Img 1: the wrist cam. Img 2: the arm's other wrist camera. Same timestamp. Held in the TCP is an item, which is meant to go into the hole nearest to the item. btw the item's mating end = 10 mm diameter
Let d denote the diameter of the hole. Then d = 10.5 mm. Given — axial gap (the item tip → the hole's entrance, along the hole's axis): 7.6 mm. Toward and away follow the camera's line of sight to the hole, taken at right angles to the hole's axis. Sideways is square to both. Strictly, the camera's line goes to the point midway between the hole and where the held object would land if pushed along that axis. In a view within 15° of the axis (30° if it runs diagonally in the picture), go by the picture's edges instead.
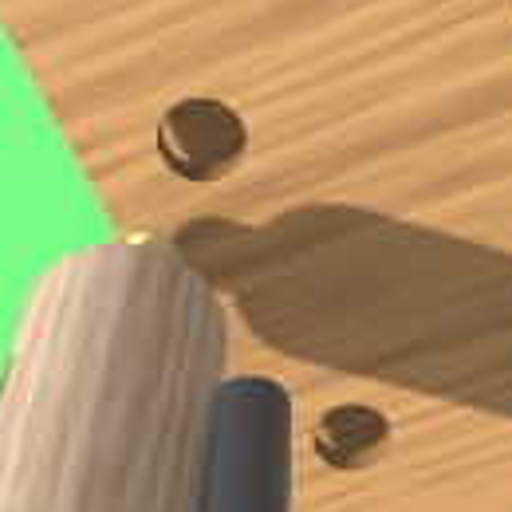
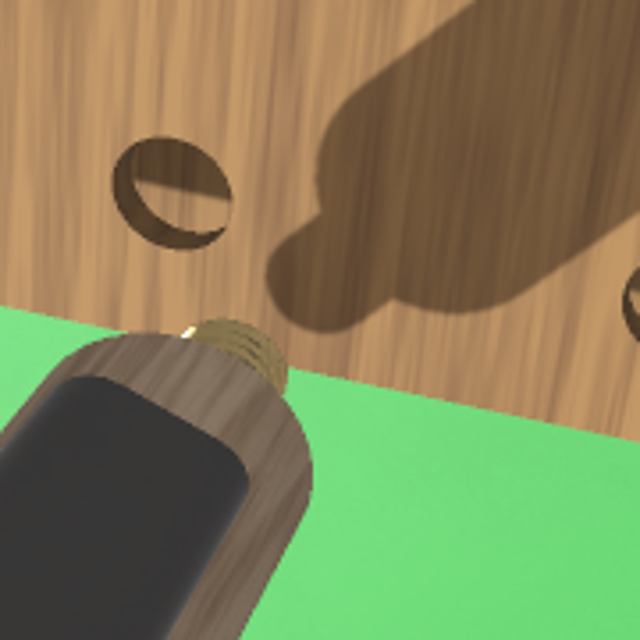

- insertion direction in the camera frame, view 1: [-0.01, -0.53, 0.85]

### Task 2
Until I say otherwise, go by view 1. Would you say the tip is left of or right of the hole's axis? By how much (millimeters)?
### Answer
left, 4.0 mm
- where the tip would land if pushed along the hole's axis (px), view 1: (148, 236)
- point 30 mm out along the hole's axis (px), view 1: (182, 256)
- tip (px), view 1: (141, 265)
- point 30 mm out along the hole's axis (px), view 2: (19, 339)

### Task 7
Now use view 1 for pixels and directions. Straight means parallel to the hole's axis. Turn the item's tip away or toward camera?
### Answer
away
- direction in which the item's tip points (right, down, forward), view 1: [0.01, -0.56, 0.83]

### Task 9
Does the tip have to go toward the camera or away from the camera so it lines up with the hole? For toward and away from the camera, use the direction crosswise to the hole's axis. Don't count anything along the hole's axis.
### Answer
toward

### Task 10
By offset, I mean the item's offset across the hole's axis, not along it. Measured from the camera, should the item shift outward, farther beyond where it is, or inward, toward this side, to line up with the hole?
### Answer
Inward
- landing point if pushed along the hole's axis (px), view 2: (260, 330)
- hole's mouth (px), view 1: (202, 140)
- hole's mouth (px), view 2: (172, 194)
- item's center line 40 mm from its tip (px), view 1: (94, 471)
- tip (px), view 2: (232, 367)
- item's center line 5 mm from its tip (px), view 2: (213, 395)
